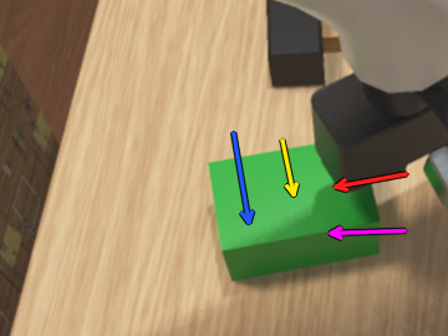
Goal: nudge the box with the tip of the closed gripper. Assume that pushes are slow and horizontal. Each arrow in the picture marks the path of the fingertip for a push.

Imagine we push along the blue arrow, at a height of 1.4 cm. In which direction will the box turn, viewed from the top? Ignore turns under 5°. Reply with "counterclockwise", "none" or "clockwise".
counterclockwise

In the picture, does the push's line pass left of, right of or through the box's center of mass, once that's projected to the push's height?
Left of it

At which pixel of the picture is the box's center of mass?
(295, 209)

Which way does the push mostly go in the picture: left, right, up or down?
down

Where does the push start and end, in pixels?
From (233, 133) to (248, 222)
